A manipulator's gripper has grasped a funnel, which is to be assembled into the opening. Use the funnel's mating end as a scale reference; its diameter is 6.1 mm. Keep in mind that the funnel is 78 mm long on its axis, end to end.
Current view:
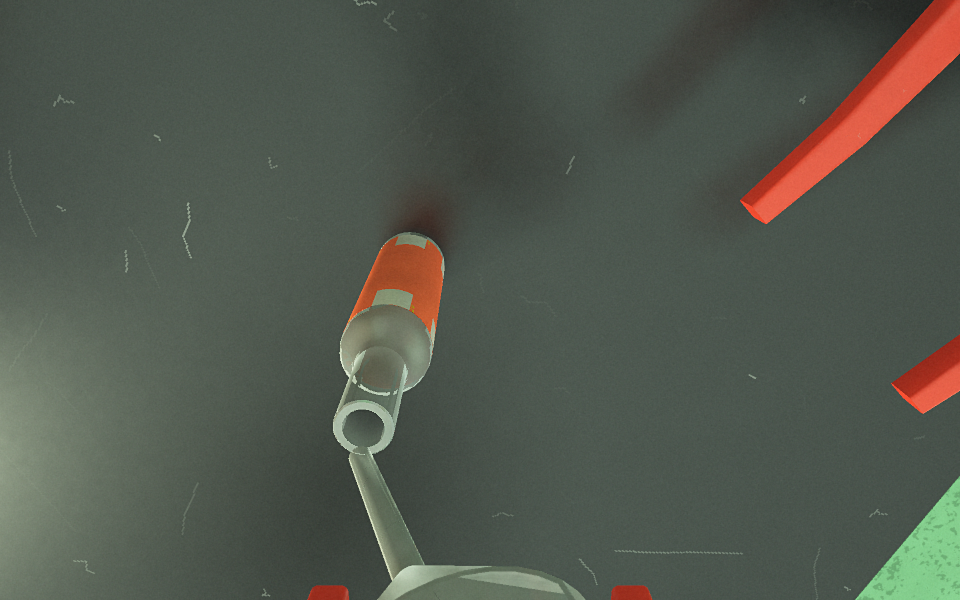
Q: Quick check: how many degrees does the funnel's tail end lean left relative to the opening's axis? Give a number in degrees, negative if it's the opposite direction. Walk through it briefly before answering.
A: Tip at (360, 456)
30 mm back along its center line: (394, 539)
If it were straight, that would be at (335, 543)
The difference has a component of 55.4 px right
At about 5.59 px/mm, that's 55.4 / 5.59 = 9.9 mm
Its tail end leans asin(9.9 / 30) = 19° that way, so its tip points left
Answer: -19

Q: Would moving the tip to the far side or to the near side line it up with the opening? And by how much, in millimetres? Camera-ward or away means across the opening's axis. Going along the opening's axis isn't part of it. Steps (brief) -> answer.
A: Tip at (360, 456), opening at (363, 428)
Gap along the axis ≈ 3.7 mm
Pushed straight in, it lands at (362, 447)
Its miss has a component of 18.9 px to the far side
Scale that way ≈ 4.06 px/mm
Offset = 18.9 / 4.06 = 4.7 mm
Answer: Near side, 4.7 mm

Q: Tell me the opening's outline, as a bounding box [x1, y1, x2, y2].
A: [341, 409, 384, 447]

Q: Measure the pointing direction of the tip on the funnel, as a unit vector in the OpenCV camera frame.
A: [-0.34, -0.32, 0.88]

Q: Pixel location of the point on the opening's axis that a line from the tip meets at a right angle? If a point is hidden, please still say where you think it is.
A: (360, 437)
